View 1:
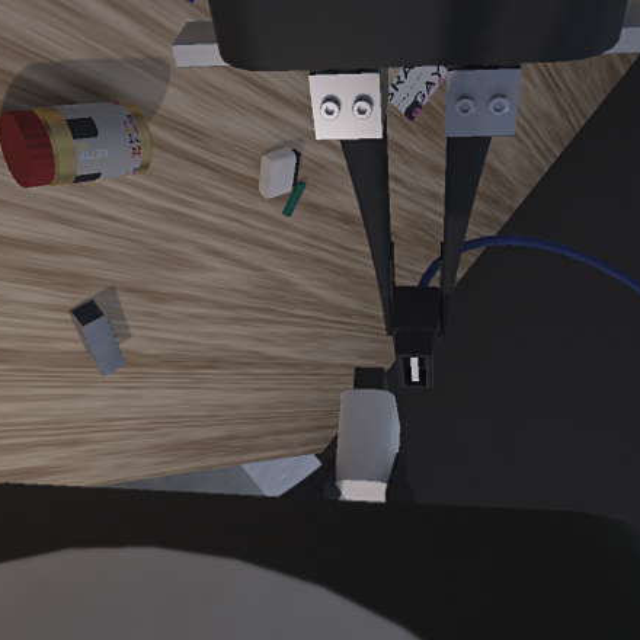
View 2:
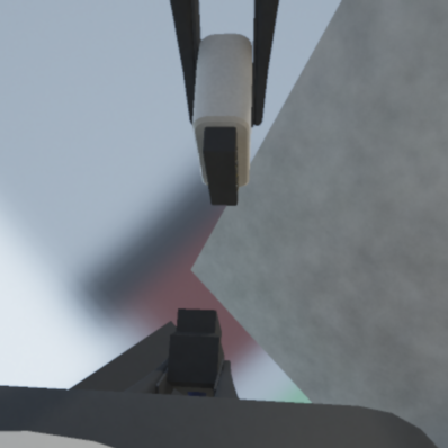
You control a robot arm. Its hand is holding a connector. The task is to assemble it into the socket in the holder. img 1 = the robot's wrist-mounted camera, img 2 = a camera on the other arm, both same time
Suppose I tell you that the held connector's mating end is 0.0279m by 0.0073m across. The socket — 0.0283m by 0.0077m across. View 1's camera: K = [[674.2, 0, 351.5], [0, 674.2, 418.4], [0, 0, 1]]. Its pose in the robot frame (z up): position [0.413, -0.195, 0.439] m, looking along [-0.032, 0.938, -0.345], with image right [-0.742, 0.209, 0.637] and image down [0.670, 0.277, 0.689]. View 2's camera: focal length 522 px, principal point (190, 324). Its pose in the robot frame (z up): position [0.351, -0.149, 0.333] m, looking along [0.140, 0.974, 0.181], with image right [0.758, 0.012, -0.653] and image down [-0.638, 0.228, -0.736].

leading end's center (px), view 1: (374, 386)
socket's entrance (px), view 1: (414, 372)
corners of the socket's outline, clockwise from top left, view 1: (401, 356), (425, 357), (426, 386), (405, 385)
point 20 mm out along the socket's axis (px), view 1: (412, 428)
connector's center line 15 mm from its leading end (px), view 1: (370, 442)
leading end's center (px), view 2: (221, 181)
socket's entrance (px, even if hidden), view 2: (201, 321)
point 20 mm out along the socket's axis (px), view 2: (205, 264)
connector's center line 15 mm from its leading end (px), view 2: (224, 127)
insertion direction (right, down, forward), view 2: [-0.07, 0.97, -0.21]
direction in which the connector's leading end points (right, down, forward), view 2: [-0.07, 0.98, -0.21]
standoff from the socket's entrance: 24 mm
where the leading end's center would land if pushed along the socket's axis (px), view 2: (216, 273)
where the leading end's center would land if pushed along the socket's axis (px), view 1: (379, 303)

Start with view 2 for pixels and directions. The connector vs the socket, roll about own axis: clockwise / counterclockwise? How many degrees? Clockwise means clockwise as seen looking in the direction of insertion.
0°

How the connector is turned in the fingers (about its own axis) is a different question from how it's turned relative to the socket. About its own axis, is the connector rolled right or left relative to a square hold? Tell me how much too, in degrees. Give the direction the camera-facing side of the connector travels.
0°

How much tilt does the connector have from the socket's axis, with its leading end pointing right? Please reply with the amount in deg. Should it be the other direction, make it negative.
0

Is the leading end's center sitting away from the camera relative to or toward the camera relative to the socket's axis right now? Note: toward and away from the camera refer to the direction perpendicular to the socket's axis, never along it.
toward
